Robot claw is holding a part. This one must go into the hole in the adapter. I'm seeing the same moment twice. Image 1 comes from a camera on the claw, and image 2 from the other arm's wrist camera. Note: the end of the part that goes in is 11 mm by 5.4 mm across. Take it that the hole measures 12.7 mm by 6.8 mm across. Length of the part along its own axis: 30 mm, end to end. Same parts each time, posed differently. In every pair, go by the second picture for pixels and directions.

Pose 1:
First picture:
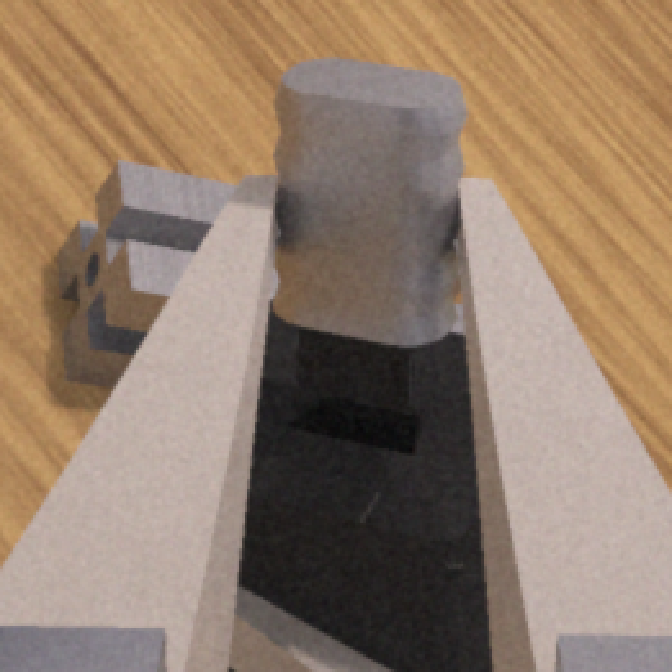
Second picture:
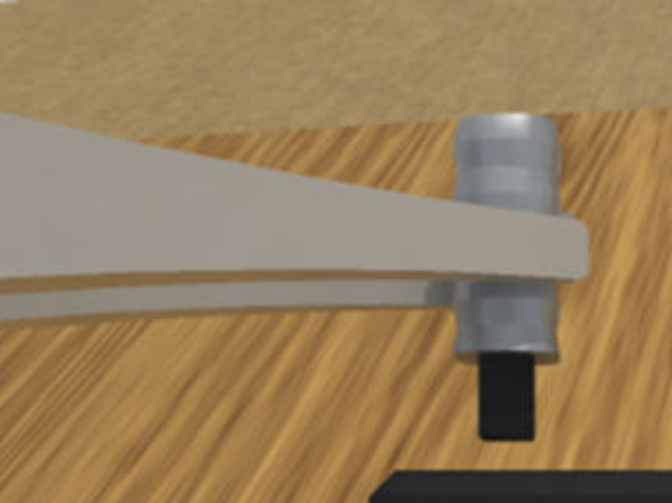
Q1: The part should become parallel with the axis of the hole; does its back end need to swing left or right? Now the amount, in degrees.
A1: 0°
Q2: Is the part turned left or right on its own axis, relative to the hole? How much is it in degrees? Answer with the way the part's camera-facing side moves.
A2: 0°
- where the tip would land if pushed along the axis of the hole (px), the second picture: (507, 472)

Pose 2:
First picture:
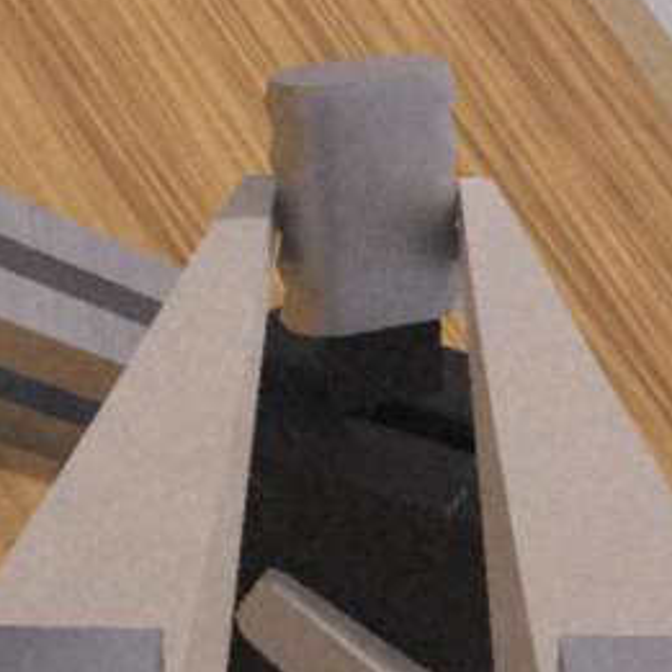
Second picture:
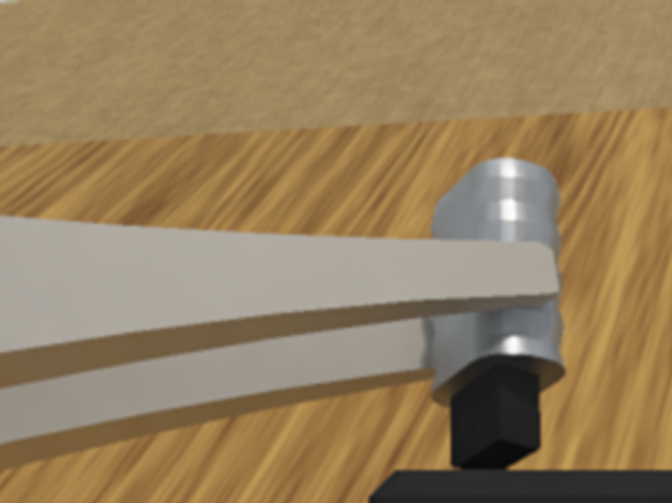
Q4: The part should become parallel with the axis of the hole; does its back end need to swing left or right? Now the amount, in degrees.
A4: right, 1°
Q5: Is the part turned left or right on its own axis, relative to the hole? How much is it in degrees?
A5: right, 31°
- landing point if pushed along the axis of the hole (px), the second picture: (498, 473)

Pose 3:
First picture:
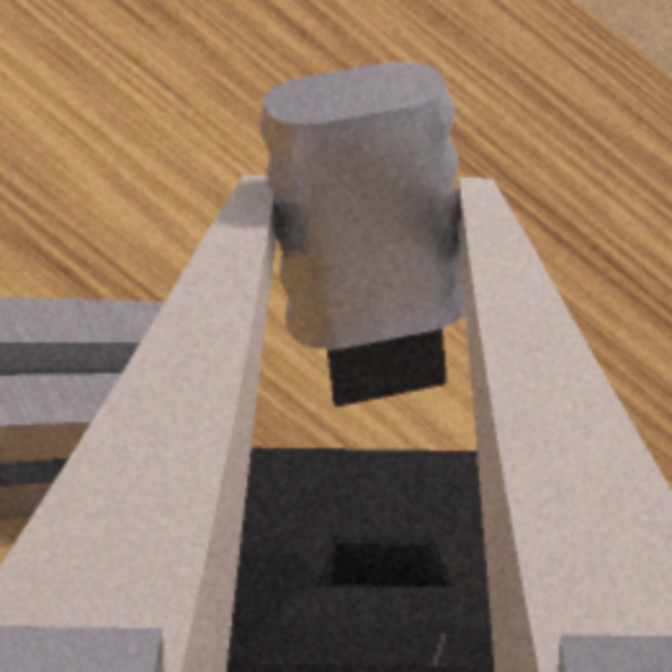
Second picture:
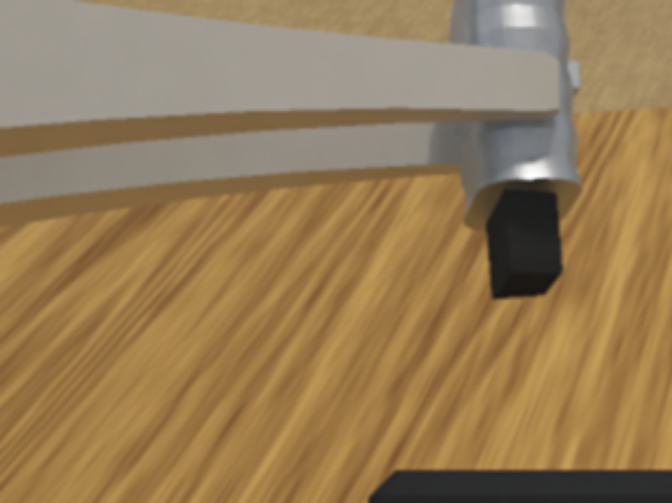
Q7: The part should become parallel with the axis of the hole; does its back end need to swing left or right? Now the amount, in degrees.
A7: right, 4°
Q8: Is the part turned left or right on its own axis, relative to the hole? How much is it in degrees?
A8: right, 13°
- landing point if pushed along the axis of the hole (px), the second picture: (527, 472)

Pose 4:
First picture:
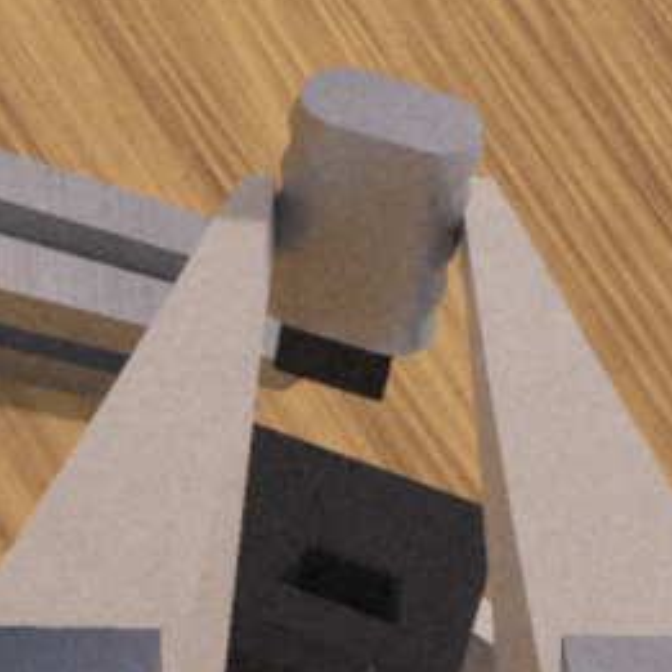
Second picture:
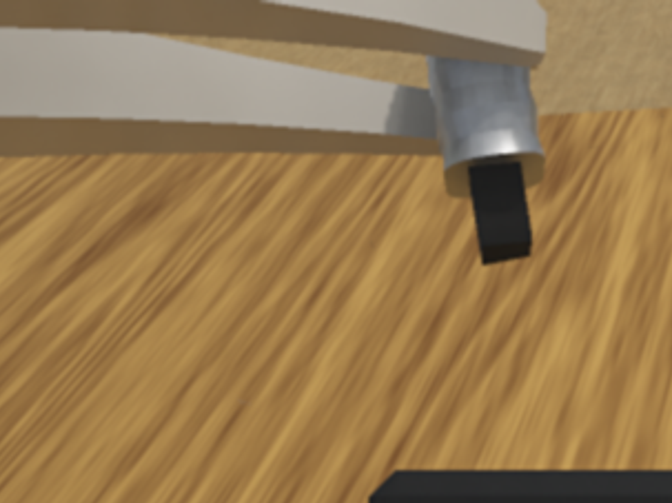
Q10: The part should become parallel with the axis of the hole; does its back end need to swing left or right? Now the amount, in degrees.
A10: right, 9°
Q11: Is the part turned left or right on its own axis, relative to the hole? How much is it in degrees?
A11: right, 2°
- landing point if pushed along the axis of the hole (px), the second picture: (507, 473)

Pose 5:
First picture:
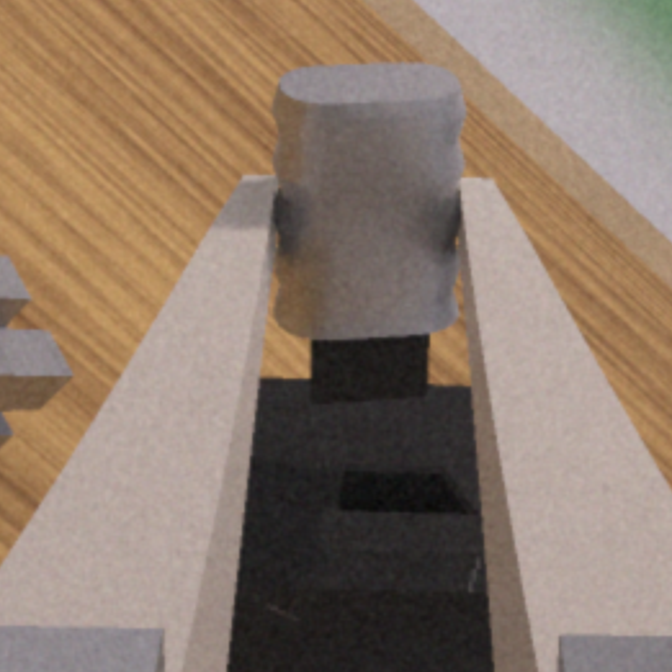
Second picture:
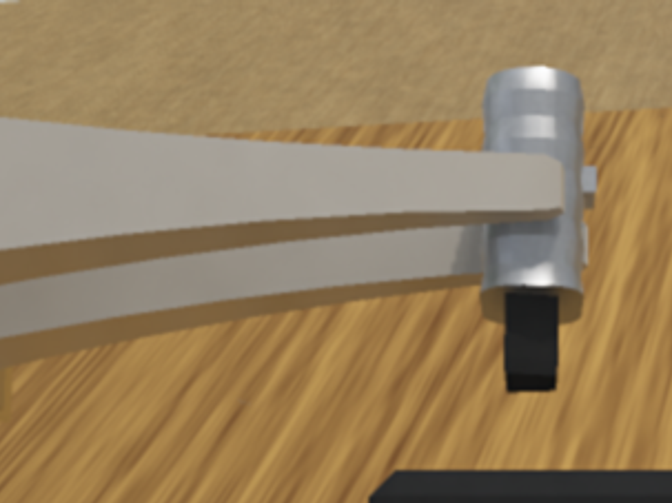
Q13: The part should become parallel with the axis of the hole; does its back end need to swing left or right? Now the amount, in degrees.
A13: left, 1°
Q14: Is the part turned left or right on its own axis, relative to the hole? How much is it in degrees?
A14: right, 1°
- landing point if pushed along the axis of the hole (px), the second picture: (531, 472)
